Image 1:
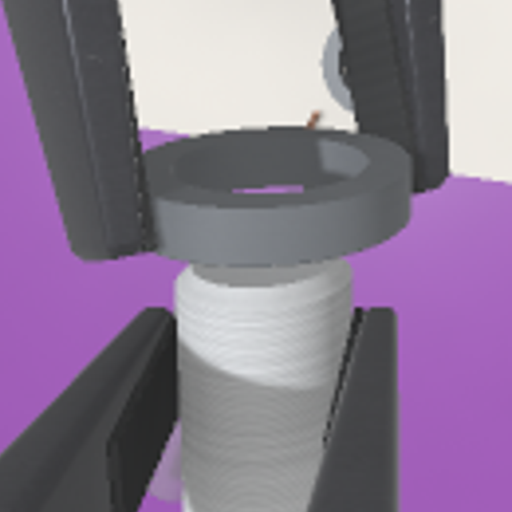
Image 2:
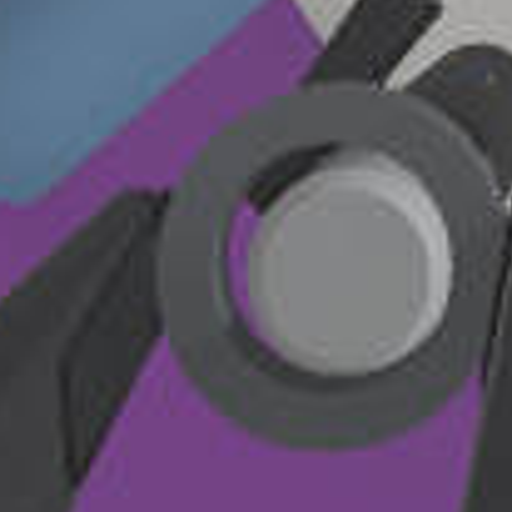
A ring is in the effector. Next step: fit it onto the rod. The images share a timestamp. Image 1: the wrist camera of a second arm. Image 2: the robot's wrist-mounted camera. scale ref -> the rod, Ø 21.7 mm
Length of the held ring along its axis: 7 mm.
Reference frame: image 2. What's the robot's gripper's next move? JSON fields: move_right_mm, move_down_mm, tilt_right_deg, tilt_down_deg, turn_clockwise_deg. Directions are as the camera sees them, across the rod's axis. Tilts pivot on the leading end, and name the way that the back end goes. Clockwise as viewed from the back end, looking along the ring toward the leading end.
{"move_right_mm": -0.9, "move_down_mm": 3.7, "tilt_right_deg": 1, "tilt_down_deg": 0, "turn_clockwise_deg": 0}
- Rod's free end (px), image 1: x=264, y=260
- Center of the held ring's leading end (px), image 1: x=271, y=216
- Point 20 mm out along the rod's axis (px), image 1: x=260, y=103
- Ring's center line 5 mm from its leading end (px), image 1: x=270, y=176
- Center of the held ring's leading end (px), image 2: x=343, y=253
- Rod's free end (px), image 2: x=345, y=276
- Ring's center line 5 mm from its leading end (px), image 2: x=333, y=264
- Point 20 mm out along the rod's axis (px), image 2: x=307, y=324
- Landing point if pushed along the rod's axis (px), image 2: x=355, y=240
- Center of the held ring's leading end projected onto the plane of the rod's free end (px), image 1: x=272, y=270
